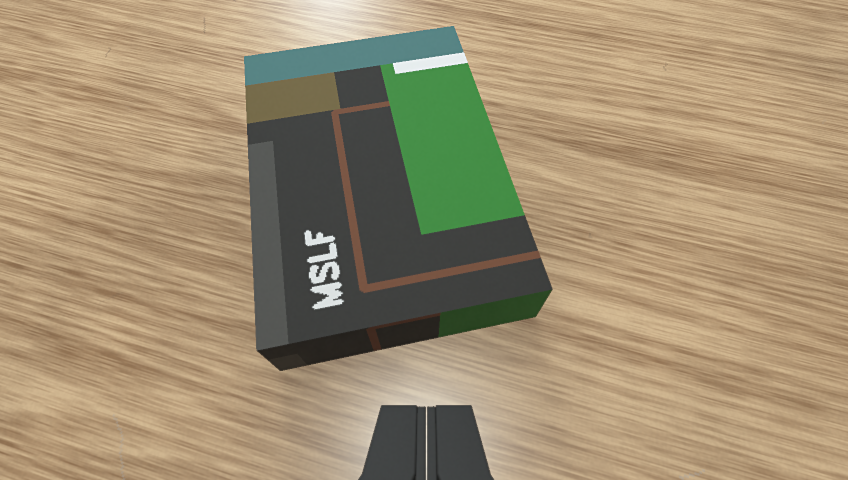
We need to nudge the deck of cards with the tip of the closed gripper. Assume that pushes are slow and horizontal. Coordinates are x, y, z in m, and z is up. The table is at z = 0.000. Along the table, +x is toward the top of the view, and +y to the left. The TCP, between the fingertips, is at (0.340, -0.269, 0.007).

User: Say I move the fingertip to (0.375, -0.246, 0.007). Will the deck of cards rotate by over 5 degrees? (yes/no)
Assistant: yes
